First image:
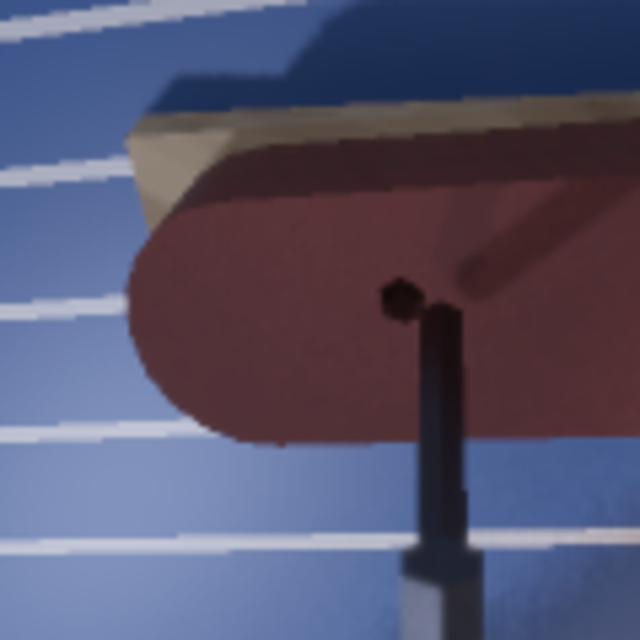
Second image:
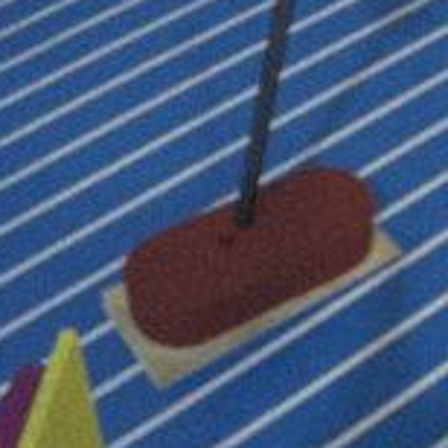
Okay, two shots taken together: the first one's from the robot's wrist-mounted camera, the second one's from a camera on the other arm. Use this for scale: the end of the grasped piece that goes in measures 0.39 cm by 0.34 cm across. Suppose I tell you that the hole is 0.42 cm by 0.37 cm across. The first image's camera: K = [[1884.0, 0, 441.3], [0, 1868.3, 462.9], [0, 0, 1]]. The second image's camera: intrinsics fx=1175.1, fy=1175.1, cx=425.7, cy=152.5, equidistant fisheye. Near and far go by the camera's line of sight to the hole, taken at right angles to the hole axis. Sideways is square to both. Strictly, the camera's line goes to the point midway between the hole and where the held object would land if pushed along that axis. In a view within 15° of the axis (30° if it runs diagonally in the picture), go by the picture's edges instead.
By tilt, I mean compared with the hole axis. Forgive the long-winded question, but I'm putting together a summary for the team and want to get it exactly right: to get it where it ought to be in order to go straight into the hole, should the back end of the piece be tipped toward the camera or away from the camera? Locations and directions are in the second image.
Toward
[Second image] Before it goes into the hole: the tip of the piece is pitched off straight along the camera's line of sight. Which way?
Toward the lens
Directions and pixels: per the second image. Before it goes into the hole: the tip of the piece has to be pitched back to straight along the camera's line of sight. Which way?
Away from the lens
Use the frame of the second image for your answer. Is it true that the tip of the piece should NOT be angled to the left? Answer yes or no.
yes
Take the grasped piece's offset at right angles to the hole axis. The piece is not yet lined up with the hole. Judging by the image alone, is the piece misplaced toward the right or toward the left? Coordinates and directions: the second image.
Toward the right
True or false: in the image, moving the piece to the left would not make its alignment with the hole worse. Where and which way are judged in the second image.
True
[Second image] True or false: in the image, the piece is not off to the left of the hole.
True
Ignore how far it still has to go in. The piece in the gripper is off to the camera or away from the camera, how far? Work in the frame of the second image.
Away from the camera, 1.2 mm.
